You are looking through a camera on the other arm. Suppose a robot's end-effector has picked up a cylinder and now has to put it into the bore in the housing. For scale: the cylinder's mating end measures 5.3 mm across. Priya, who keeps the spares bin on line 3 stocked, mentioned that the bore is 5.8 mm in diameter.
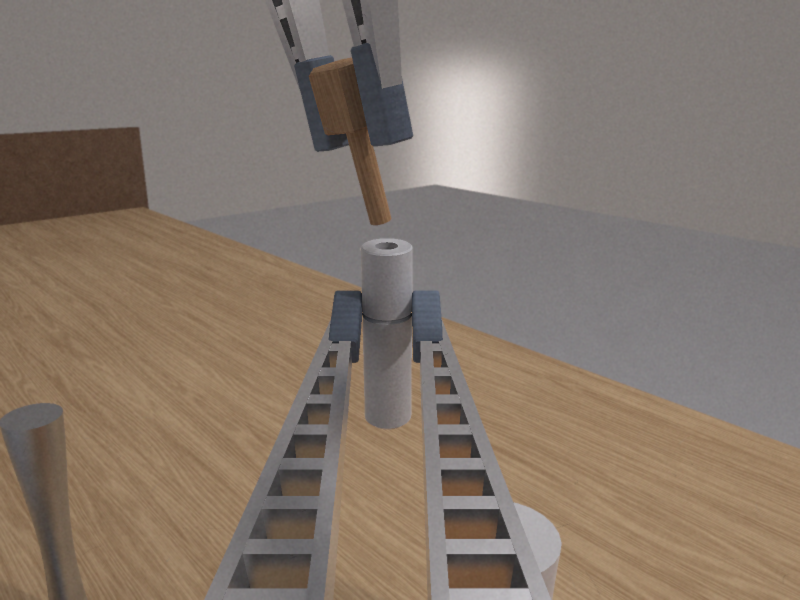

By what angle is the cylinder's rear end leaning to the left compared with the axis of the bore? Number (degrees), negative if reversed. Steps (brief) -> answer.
Leading end at (380,220)
30 mm back along its center line: (348,97)
If it were straight, that would be at (379,92)
The difference has a component of 30.6 px to the left
At about 4.46 px/mm, that's 30.6 / 4.46 = 6.9 mm
Its rear end leans asin(6.9 / 30) = 13° that way, so its leading end points to the right
Answer: 13
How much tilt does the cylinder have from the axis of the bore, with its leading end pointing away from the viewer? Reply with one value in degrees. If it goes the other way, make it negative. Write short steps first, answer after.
If it were straight, the cylinder would be seen about 74° from end-on
It's seen about 70° from end-on
Its rear end leans 74 - 70 = 4° toward the viewer, so its leading end points away from the viewer
Answer: 4
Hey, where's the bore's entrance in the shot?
(386,245)
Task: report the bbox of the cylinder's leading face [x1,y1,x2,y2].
[370, 216, 391, 225]
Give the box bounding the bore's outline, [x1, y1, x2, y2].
[375, 242, 398, 249]
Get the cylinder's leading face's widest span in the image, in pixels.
22 px
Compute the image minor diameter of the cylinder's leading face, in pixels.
7 px
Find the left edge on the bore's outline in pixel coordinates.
(375,245)
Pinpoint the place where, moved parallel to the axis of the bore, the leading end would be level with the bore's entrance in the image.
(381,248)
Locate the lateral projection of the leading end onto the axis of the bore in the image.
(386,218)
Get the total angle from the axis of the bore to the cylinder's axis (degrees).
14°
